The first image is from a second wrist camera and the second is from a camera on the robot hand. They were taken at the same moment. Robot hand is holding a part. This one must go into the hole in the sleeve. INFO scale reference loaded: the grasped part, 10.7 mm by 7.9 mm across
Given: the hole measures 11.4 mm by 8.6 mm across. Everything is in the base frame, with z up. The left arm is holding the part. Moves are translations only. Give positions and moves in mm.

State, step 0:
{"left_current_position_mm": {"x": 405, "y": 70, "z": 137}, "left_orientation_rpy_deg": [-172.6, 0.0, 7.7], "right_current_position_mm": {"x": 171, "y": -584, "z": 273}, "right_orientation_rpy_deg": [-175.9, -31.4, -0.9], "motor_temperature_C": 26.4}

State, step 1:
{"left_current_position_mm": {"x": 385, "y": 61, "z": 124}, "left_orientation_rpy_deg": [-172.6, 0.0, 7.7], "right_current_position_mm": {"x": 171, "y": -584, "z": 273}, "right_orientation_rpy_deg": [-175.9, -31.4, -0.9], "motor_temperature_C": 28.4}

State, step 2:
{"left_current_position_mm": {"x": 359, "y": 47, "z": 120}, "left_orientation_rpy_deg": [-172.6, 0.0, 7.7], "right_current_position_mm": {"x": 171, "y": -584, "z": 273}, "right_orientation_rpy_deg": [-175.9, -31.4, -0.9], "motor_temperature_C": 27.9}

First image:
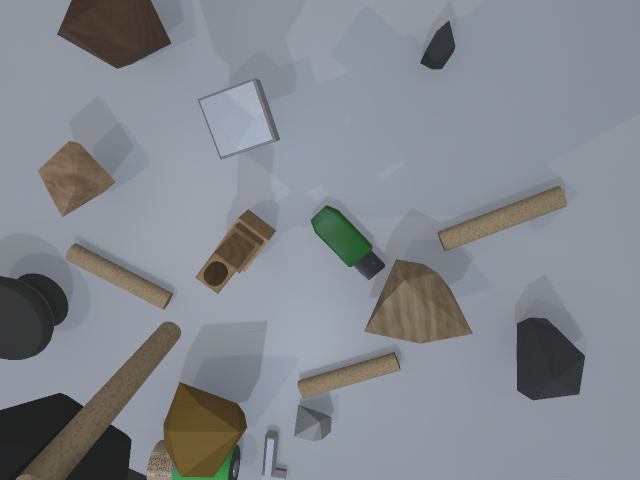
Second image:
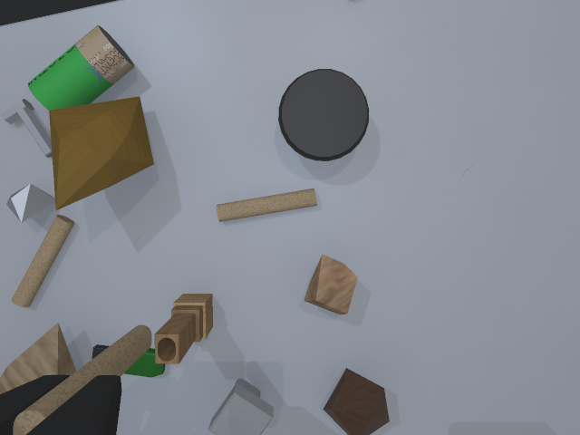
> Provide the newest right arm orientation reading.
[-175.9, -31.4, -0.9]
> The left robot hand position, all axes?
{"x": 359, "y": 47, "z": 120}
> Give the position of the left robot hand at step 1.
{"x": 385, "y": 61, "z": 124}
